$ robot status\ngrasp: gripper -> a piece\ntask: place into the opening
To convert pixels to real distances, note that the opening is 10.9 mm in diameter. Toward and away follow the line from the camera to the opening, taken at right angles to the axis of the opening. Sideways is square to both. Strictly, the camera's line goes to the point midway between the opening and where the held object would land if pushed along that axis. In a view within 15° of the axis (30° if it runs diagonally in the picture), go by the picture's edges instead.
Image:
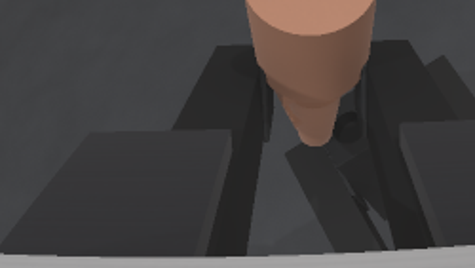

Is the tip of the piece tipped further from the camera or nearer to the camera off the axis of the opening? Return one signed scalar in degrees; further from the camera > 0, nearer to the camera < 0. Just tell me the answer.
17
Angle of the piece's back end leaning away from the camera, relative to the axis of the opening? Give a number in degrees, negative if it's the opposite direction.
-17
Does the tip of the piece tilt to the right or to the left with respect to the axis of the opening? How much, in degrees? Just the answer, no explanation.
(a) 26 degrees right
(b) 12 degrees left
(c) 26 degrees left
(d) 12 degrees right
b
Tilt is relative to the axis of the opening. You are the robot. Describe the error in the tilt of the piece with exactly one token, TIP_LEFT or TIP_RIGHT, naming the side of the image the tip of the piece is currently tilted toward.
TIP_LEFT
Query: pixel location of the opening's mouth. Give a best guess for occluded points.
(349, 127)
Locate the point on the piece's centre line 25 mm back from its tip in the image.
(314, 100)
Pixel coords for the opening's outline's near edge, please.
(359, 139)
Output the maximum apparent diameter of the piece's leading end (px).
32
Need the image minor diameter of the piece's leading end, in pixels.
30
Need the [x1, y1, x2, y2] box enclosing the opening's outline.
[332, 111, 366, 143]
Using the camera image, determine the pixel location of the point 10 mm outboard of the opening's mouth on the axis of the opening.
(338, 113)
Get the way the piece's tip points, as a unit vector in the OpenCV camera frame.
[-0.07, 0.43, 0.90]
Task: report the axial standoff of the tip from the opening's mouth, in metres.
0.0019
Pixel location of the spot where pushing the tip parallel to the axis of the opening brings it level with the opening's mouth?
(317, 133)
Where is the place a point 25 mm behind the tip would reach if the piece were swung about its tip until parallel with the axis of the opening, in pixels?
(283, 93)
